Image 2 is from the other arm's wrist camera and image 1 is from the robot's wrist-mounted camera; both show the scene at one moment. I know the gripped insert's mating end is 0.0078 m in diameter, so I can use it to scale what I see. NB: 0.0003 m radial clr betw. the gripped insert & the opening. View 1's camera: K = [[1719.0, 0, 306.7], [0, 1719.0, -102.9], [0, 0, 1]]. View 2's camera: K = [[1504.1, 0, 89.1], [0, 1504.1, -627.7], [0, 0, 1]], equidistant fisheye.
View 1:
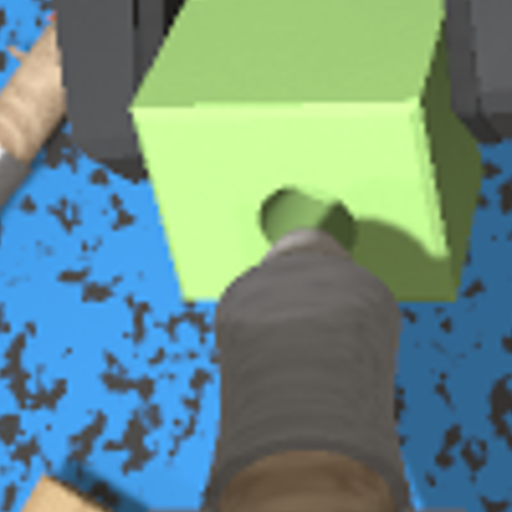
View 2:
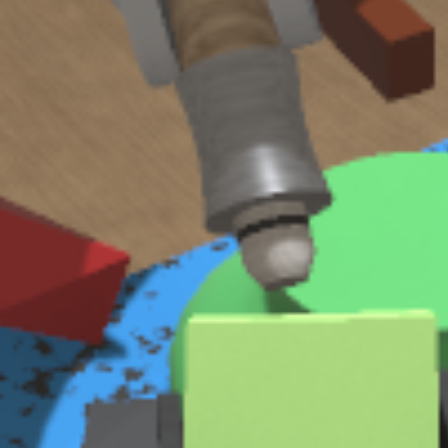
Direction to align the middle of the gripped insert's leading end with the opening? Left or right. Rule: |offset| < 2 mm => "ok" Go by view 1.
ok
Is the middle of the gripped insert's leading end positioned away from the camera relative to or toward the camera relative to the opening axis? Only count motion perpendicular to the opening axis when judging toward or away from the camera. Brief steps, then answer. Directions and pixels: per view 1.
View 1: tip at [307, 251], opening at [307, 225]
View 2: tip at [285, 283], opening at [299, 332]
Let g be the gap along the axis, d the offset away from view 1's camera, and s the offset to the right in view 1
s ≈ 0.6 mm
In view 1 it looks 1.9 mm out along the axis: 0.67 g + 0.75 d = 1.9
In view 2 it looks 5.5 mm out along the axis: 0.99 g - 0.16 d - 0.07 s = 5.5
Solving: g = 5.2 mm, d = -2.2 mm
Answer: toward
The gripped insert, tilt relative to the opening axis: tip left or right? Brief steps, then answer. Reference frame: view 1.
Tip at [307, 251]
20 mm back along its center line: [307, 446]
If it were straight, that would be at [245, 439]
The difference has a component of 61.1 px right
At about 14.47 px/mm, that's 61.1 / 14.47 = 4.2 mm
Its rear end leans asin(4.2 / 20) = 12° that way, so its tip points left
Answer: left
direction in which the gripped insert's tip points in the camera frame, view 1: [0.00, -0.50, 0.87]
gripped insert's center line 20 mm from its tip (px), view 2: [247, 118]
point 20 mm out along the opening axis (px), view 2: [298, 159]
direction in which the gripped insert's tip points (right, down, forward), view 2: [0.15, 0.63, -0.76]
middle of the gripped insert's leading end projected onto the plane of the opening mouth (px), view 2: [285, 329]
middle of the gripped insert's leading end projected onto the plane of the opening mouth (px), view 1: [321, 208]
